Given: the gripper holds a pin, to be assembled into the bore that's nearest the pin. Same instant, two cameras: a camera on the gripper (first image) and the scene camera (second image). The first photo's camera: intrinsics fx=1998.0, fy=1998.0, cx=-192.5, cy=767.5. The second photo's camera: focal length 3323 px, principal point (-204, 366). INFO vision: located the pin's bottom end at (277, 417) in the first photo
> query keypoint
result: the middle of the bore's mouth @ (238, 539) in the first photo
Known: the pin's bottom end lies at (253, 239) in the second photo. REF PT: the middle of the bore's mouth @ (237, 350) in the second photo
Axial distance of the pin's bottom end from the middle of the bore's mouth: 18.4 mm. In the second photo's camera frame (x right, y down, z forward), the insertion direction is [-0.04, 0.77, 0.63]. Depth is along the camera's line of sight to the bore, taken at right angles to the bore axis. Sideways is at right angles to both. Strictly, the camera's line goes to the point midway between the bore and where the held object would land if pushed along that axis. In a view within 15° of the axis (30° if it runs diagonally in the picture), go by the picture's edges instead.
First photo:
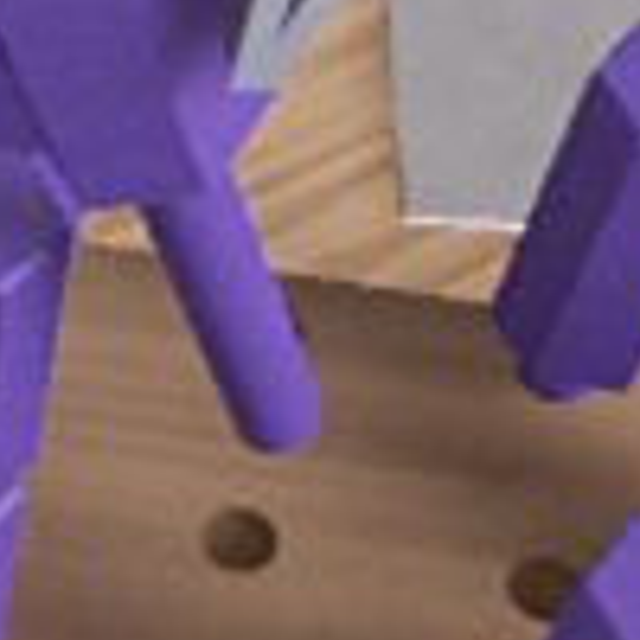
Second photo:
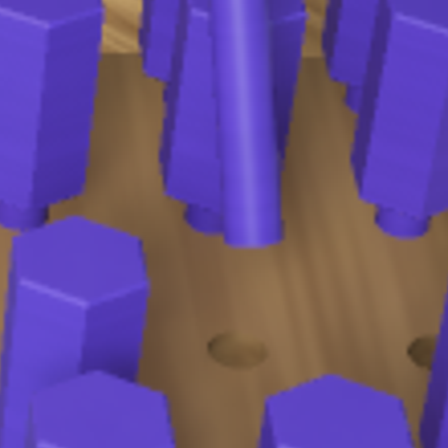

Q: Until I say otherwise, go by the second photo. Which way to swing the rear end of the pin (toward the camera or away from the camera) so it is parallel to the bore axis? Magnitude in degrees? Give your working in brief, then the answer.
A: If it were straight, the pin would be seen about 54° from end-on
It's seen about 75° from end-on
Its rear end leans 75 - 54 = 21° away from the camera, so its lower end points toward the camera
Final answer: toward, 21°

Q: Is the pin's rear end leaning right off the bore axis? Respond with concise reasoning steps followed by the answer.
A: Lower end at (253, 239)
20 mm back along its center line: (244, 87)
If it were straight, that would be at (273, 112)
The difference has a component of 33.5 px left
At about 7.98 px/mm, that's 33.5 / 7.98 = 4.2 mm
Its rear end leans asin(4.2 / 20) = 12° that way, so its lower end points right
Final answer: no

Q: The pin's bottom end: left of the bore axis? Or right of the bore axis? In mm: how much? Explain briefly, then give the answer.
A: Lower end at (253, 239), bore at (237, 350)
Gap along the axis ≈ 18.4 mm
Pushed straight in, it lands at (236, 349)
Its miss has a component of 0.8 px left
Scale that way ≈ 7.61 px/mm
Offset = 0.8 / 7.61 = 0.1 mm
Final answer: left, 0.1 mm

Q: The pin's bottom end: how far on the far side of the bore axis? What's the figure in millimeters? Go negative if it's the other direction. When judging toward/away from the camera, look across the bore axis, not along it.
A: 0.0
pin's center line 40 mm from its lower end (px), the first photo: (153, 111)
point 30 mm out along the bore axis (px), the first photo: (307, 326)
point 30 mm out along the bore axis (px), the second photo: (266, 166)
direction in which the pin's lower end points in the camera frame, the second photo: [0.10, 0.96, 0.28]
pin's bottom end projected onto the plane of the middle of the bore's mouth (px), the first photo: (238, 539)

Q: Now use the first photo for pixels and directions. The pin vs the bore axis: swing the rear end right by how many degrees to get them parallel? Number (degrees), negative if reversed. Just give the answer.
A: 22

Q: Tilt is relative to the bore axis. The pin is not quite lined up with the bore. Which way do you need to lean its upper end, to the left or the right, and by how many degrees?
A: To the right, 22°
